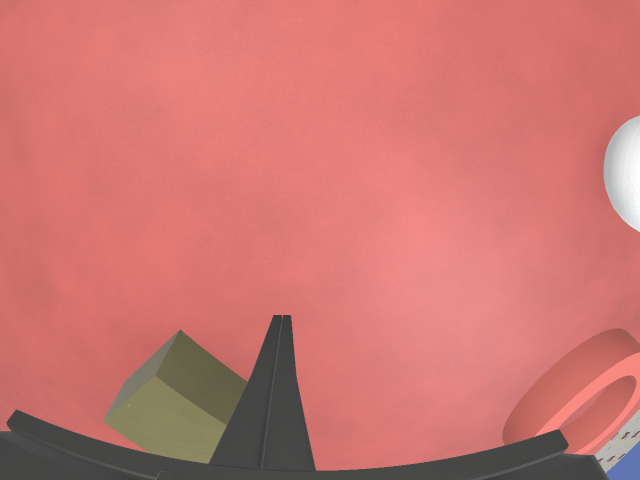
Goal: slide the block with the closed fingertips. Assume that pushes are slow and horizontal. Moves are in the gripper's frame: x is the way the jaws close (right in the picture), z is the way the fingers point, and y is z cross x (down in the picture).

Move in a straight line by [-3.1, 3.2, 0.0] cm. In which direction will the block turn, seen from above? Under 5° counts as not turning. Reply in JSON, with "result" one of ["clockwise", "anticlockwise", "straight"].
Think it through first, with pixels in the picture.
The push goes from [283, 332] to [211, 390].
In the picture, it goes mostly left.
The center of mass is at [186, 414]. Projected to the push's height, it's at [188, 406].
The push's line passes through the center of mass.
Pushing left, through the center of mass, slides it with almost no turn.
Answer: {"result": "straight"}
